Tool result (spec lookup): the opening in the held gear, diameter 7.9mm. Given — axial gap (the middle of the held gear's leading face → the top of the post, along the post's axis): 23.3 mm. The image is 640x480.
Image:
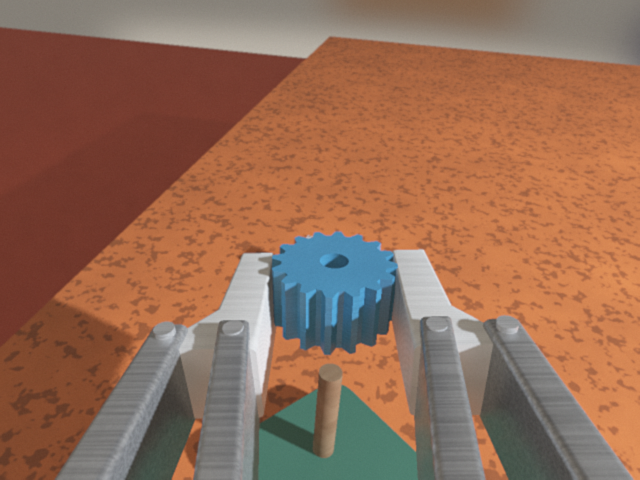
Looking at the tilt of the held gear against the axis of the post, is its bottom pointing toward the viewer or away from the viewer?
toward
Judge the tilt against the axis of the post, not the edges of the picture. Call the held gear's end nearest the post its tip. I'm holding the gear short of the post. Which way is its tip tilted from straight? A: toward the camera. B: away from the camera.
A
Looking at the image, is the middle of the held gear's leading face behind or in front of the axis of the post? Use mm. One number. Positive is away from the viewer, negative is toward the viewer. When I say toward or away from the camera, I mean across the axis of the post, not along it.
0
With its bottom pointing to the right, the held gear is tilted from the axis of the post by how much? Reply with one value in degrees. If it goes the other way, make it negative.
3
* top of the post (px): x=330, y=372
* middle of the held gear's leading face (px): x=332, y=314
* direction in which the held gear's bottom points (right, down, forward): [-0.02, 0.87, 0.49]
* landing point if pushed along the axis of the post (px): x=327, y=370
